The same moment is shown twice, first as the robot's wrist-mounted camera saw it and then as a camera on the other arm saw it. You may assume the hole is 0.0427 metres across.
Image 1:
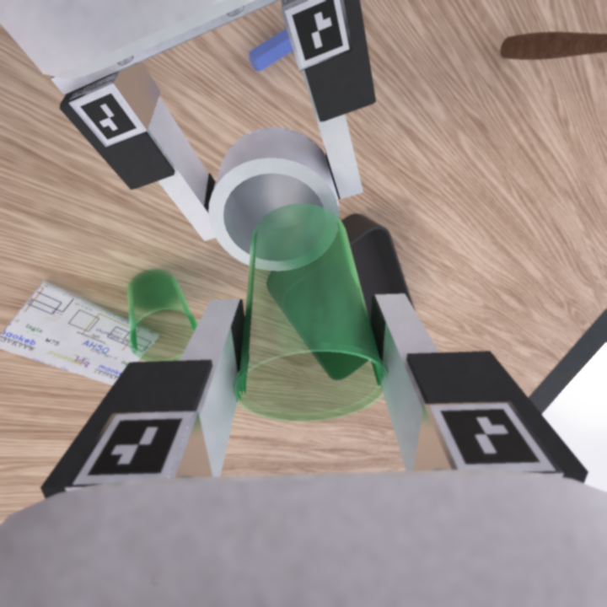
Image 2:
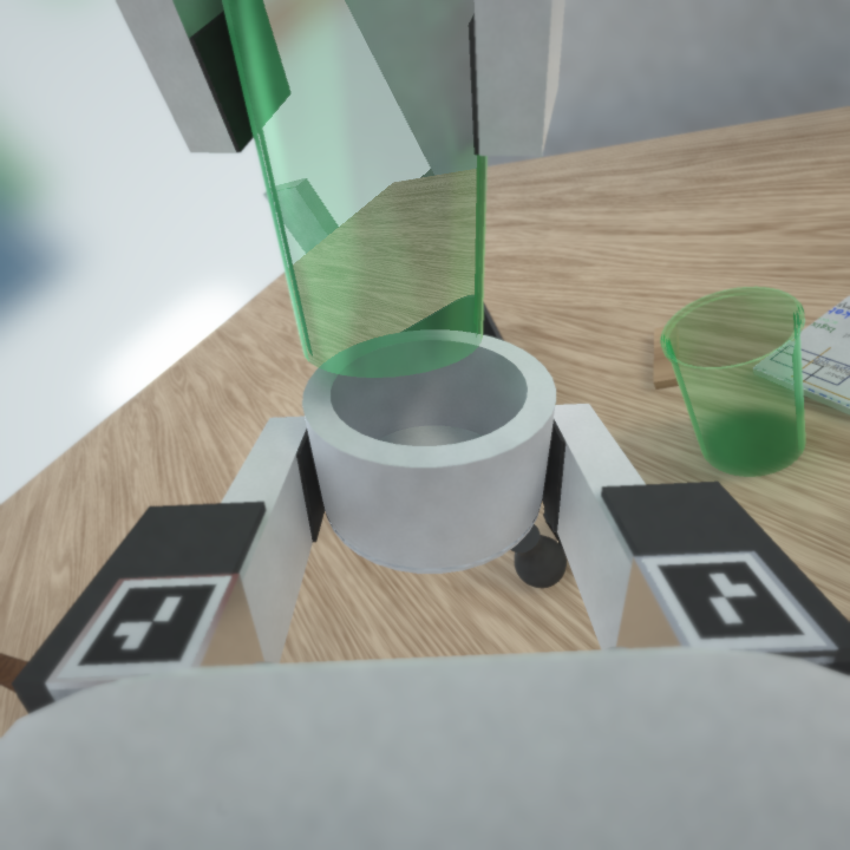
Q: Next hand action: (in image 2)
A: Swing the gripped item's tail end 5 deg towards the camera, pivoting on its leading end. Shift the gripped item 7.2 mm right and 9.7 mm towards the camera. Then push it straight in.
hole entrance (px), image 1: (274, 221)
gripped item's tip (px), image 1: (299, 244)
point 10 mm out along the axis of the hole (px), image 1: (273, 235)
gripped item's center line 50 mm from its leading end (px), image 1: (308, 344)
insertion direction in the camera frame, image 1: [-0.02, -0.72, 0.70]
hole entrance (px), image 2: (428, 384)
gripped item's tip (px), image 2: (393, 338)
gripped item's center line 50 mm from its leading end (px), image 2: (366, 68)
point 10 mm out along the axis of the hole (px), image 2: (427, 343)
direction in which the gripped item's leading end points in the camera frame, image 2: [0.06, 0.85, 0.52]
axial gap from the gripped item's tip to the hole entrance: 6.9 mm
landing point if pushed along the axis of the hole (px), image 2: (395, 364)
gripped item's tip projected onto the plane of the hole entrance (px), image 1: (299, 234)
